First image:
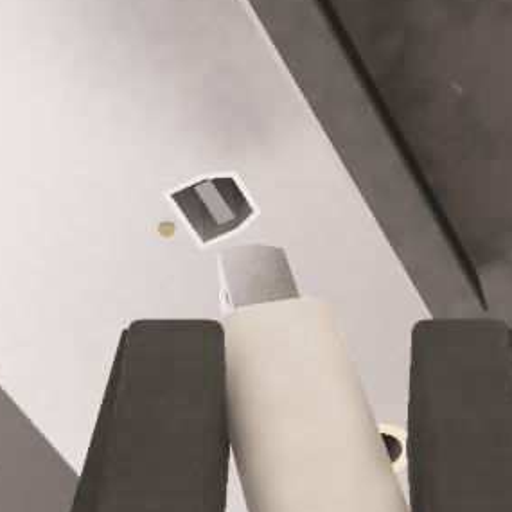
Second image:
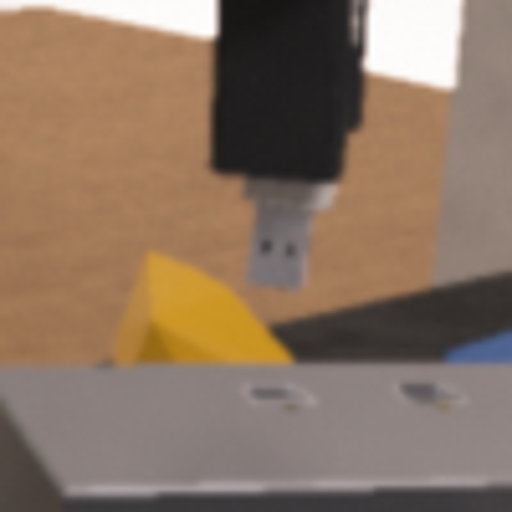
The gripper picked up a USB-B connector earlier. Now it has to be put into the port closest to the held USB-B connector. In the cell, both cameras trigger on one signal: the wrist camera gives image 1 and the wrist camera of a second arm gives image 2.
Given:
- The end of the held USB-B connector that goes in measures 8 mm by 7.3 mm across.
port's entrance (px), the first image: (214, 206)
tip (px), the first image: (250, 271)
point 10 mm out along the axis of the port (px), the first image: (217, 257)
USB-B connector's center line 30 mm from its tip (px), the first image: (313, 472)
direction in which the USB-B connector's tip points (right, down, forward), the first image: [-0.23, -0.60, 0.76]
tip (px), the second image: (275, 285)
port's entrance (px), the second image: (276, 394)
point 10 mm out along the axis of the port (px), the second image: (282, 328)
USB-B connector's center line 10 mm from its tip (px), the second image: (285, 217)
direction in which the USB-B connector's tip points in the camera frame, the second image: [-0.12, 0.97, 0.22]
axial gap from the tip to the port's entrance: 15.3 mm
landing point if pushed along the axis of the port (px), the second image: (266, 386)
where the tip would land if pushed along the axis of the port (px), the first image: (244, 191)

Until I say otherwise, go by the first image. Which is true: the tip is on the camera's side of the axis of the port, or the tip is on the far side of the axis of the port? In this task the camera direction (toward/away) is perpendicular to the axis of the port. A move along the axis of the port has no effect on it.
camera's side

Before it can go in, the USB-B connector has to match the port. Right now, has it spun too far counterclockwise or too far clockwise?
clockwise

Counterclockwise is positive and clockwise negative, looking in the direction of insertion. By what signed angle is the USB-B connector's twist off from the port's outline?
-26°

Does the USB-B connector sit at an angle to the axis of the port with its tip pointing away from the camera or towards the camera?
towards

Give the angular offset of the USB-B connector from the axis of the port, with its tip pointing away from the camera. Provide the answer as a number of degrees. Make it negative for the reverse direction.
-2

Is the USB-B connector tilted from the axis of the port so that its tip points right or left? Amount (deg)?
left, 9 deg

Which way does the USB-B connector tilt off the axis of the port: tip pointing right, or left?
left

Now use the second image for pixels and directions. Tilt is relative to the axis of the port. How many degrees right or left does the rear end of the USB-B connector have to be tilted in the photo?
3° left.

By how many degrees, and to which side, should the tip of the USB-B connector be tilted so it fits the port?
3° to the right

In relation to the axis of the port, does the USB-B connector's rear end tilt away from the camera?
yes

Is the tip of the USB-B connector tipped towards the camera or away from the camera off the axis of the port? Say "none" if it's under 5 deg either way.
towards

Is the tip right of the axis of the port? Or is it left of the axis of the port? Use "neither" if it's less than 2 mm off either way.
neither

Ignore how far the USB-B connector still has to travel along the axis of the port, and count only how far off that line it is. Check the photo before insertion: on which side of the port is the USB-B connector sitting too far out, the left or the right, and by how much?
The left, 1.6 mm
